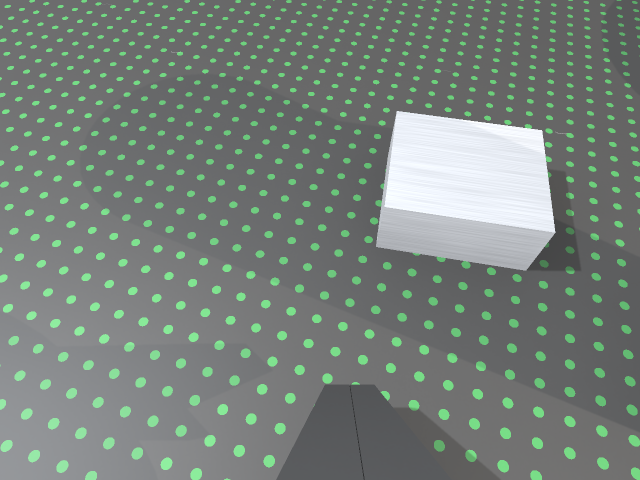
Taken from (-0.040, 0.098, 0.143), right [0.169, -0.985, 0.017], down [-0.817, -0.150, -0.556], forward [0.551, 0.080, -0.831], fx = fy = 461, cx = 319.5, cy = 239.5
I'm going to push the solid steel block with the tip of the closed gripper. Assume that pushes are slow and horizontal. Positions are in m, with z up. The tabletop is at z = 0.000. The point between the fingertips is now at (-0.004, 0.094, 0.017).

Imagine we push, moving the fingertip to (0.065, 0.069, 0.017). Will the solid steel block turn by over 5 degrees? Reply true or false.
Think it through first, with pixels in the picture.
The push goes from (349, 392) to (446, 206).
In the picture, it goes mostly up.
The center of mass is at (459, 188). Projected to the push's height, it's at (463, 178).
The push's line passes through the center of mass.
Pushing up, through the center of mass, slides it with almost no turn.
Answer: false
